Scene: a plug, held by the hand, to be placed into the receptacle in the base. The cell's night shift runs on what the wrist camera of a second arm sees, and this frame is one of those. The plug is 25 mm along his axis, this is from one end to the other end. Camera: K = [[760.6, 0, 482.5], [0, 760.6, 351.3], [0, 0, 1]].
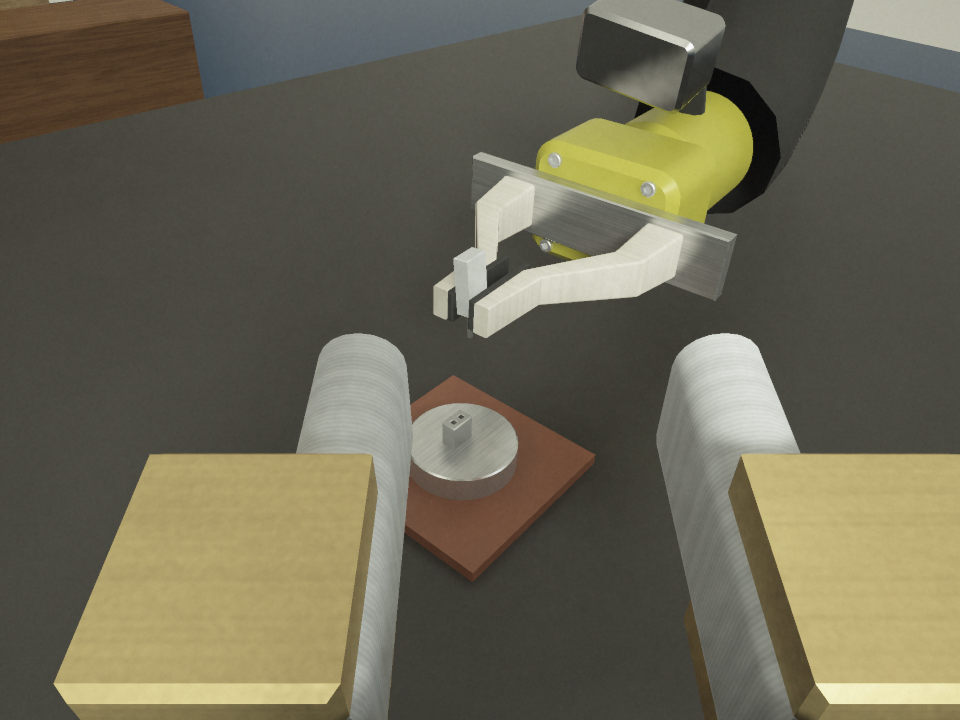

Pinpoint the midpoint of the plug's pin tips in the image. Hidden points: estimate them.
(474, 334)
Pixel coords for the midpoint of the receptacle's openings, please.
(457, 419)
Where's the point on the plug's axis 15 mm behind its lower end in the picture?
(471, 286)
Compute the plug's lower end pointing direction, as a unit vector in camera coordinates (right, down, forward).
[0.04, 0.84, 0.55]
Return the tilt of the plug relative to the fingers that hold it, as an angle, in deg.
90.3
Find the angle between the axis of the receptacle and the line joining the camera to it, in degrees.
48.2
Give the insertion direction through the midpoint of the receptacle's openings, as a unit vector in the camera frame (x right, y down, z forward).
[-0.04, 0.80, 0.60]
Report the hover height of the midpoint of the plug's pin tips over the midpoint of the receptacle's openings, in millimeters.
33.8
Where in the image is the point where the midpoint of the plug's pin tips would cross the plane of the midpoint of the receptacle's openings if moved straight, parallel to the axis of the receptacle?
(470, 424)
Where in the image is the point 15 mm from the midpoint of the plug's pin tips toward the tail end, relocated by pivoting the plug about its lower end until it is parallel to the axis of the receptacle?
(475, 288)
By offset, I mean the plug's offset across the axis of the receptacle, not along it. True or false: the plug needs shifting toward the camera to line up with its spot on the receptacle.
False
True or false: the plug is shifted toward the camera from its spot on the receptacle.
True
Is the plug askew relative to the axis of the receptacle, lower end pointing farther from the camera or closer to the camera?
closer
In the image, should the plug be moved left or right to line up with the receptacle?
Left
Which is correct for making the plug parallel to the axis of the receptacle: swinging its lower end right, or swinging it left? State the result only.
left
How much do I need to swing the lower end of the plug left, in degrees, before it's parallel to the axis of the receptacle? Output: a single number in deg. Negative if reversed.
4.6
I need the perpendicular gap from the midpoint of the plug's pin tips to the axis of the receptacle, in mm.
4.7
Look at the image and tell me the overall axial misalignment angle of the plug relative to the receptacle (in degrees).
5.8
